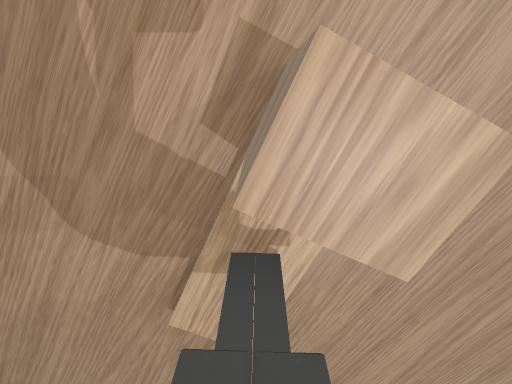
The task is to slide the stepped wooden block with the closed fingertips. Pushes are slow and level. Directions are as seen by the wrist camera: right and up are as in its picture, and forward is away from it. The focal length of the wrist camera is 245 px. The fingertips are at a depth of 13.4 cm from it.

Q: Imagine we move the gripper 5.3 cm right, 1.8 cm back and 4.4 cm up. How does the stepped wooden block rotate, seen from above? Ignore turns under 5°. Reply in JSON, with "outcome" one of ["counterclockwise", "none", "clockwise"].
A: {"outcome": "counterclockwise"}

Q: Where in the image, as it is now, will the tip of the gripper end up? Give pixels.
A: [366, 182]

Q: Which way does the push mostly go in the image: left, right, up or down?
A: right

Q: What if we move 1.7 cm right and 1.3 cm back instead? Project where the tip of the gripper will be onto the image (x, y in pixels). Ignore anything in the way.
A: [288, 271]

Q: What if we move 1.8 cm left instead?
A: [222, 264]

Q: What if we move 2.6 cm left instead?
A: [207, 263]

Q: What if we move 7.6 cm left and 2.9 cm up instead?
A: [115, 210]
